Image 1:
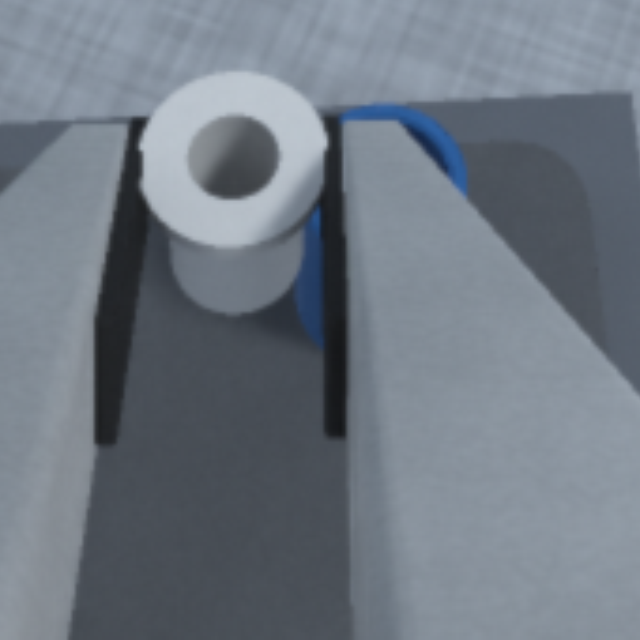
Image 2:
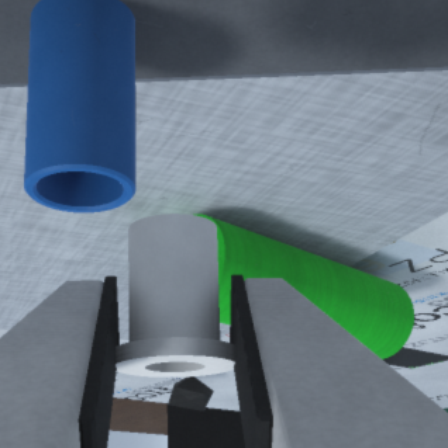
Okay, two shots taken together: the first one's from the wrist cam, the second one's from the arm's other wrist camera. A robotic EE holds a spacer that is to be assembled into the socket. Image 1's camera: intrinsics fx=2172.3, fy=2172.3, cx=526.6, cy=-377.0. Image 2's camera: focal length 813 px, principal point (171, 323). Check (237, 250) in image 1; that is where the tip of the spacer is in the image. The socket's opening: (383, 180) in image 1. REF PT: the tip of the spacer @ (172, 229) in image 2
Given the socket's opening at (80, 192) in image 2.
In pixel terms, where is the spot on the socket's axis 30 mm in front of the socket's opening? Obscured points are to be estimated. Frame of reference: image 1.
(398, 22)

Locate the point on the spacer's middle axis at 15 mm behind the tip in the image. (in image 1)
(234, 168)

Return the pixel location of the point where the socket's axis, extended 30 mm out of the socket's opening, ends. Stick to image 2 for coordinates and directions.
(75, 410)

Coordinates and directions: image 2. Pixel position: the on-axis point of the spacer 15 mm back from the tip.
(174, 351)

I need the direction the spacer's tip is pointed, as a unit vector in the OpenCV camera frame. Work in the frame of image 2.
[-0.02, -0.97, 0.23]

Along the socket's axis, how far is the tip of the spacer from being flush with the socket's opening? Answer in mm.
9.8 mm

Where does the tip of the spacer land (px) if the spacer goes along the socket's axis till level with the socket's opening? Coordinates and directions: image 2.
(171, 156)

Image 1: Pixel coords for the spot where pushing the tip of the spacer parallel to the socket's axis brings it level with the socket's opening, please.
(238, 294)

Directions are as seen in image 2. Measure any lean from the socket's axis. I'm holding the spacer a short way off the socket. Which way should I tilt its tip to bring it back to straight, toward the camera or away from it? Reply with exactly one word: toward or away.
away

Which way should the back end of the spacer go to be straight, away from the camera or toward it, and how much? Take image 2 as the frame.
Toward the camera, 2 degrees.

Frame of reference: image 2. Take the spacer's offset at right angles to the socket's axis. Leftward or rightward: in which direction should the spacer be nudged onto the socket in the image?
Leftward

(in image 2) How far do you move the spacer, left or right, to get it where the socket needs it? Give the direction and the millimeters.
11.8 mm left

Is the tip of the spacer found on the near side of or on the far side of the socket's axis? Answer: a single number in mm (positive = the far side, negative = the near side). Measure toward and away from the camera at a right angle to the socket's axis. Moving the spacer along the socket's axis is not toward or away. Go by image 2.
-11.0

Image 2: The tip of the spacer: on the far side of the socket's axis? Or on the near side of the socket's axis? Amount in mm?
near side, 11.0 mm

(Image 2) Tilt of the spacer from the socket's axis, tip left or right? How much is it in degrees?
0°

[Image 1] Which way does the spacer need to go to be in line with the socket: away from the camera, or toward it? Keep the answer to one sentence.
It needs to go away from the camera.

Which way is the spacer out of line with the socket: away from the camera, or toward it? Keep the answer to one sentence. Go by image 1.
It is out of line toward the camera.
